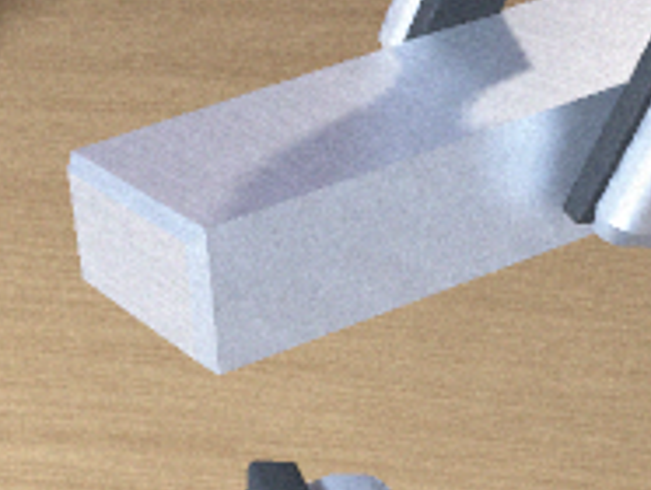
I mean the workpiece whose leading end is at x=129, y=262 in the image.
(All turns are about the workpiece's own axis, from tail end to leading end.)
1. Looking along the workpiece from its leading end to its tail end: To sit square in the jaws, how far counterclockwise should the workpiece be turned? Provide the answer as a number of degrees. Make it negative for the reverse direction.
-12.3
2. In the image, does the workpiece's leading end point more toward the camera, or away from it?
Toward
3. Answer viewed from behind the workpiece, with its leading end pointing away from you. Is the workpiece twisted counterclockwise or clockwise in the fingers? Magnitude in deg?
12.3° clockwise
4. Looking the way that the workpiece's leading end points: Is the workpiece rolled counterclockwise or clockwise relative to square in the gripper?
Clockwise
